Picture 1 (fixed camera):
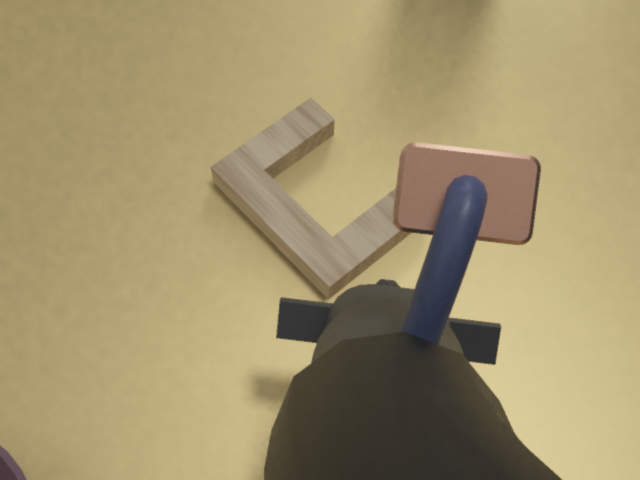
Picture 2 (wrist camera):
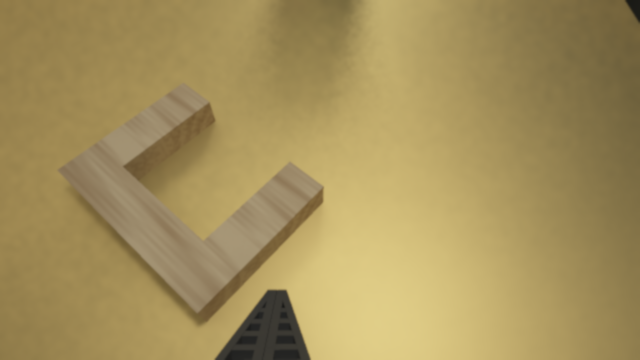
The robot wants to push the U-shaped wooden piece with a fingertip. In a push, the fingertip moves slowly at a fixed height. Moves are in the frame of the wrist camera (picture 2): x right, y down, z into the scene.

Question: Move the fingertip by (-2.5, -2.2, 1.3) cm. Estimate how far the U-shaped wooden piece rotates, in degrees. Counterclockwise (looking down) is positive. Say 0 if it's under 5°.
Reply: 0

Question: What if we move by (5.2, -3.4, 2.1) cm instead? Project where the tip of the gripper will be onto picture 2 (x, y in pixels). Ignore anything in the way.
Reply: (389, 214)

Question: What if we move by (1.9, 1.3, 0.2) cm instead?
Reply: (321, 325)
